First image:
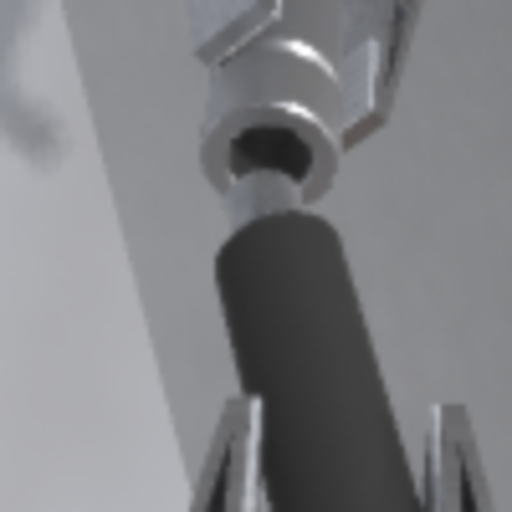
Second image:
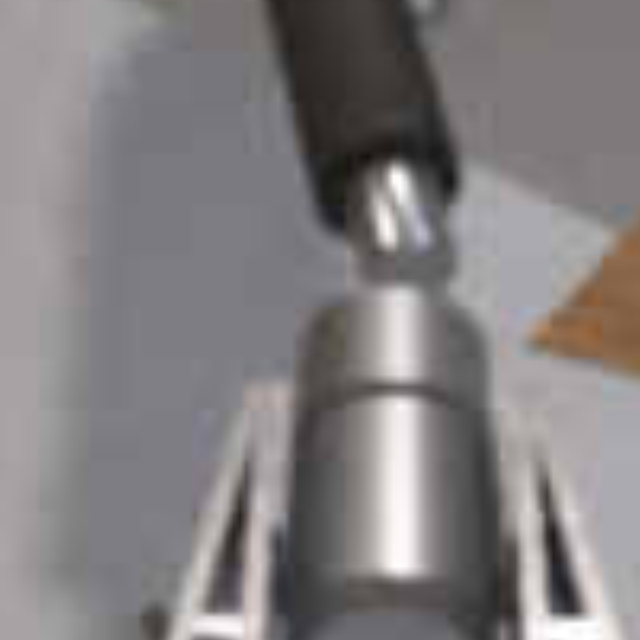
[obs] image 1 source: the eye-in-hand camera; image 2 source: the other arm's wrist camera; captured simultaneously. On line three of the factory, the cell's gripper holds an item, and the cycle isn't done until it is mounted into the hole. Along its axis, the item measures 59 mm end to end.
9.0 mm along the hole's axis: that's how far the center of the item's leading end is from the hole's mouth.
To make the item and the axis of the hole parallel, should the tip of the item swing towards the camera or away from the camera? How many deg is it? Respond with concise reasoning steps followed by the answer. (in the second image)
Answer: Tip at (412, 274)
30 mm back along its center line: (346, 37)
If it were straight, that would be at (411, 65)
The difference has a component of 33.8 px towards the camera
At about 8.46 px/mm, that's 33.8 / 8.46 = 4.0 mm
Its tail end leans asin(4.0 / 30) = 8° that way, so its tip points away from the camera
=> Towards, 8°
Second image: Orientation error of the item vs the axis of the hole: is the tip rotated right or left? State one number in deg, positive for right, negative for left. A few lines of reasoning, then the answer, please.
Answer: Tip at (412, 274)
30 mm back along its center line: (346, 37)
If it were straight, that would be at (411, 65)
The difference has a component of 64.4 px left
At about 10.27 px/mm, that's 64.4 / 10.27 = 6.3 mm
Its tail end leans asin(6.3 / 30) = 12° that way, so its tip points right
=> 12
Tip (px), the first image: (261, 198)
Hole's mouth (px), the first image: (269, 161)
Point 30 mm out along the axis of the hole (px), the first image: (254, 337)
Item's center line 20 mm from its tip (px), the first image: (295, 325)
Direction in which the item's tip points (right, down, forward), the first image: [-0.19, -0.80, 0.57]
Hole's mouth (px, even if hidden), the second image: (392, 354)
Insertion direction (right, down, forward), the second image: [-0.02, 0.76, -0.65]
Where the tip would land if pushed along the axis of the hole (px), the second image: (412, 347)
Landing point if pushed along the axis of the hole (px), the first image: (265, 148)
